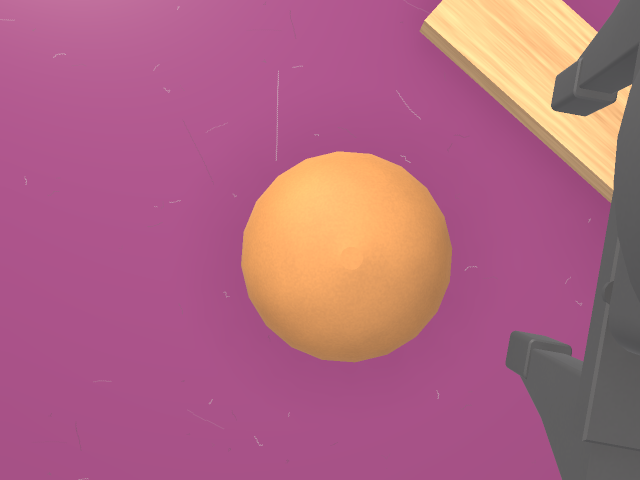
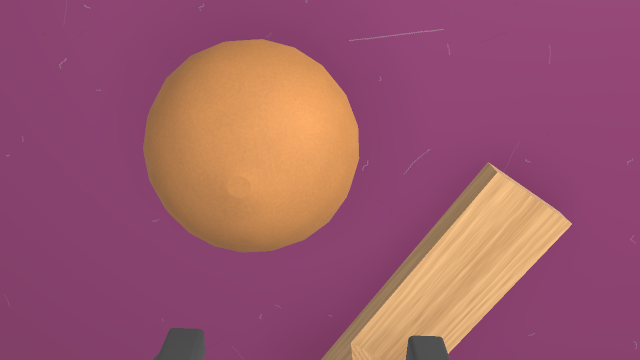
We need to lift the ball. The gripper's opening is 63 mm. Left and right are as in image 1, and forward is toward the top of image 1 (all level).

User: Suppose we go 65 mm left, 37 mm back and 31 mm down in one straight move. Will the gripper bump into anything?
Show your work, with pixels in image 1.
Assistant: Path of the gripper's tip: (549, 223) to (318, 339)
Height above the table: 68 mm to 37 mm
After 46 mm, a finger hits the ball at (414, 188).
Answer: Yes.
